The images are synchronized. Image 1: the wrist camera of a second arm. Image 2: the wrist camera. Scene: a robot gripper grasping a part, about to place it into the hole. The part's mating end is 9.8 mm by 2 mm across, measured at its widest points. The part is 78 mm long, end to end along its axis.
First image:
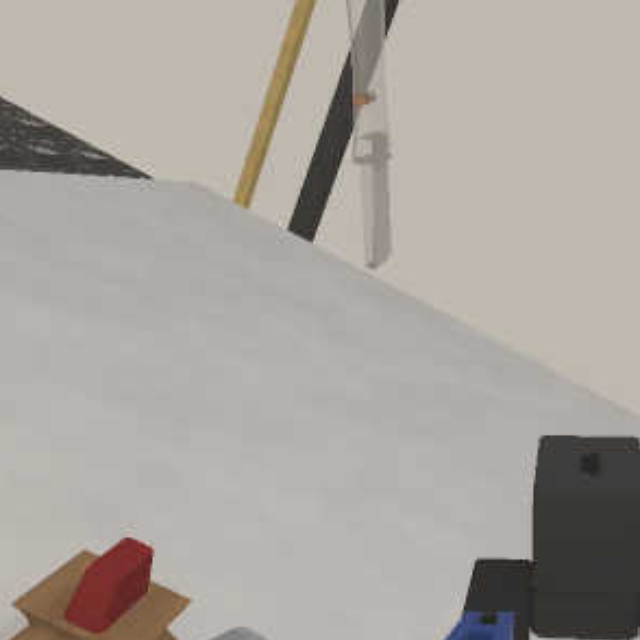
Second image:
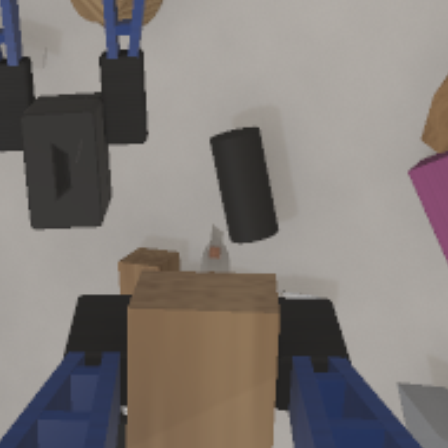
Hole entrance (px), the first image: (590, 462)
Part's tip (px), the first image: (377, 262)
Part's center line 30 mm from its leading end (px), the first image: (366, 29)
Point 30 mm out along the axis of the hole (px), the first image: (598, 250)
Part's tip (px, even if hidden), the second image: (217, 249)
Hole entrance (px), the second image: (61, 171)
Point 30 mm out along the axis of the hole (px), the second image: (40, 209)
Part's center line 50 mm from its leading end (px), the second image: (208, 330)
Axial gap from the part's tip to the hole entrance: 27.2 mm
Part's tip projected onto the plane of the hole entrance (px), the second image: (216, 210)
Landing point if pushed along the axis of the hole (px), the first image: (387, 437)
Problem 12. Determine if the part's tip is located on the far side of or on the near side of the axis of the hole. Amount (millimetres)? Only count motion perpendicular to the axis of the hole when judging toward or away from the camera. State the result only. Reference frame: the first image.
Far side, 13.0 mm
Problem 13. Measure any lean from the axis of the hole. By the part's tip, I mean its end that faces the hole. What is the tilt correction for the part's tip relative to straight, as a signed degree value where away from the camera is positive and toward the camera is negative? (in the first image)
-4.5°
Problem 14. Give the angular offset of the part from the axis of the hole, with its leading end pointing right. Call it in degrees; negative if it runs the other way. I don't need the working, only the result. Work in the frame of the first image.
-1.2
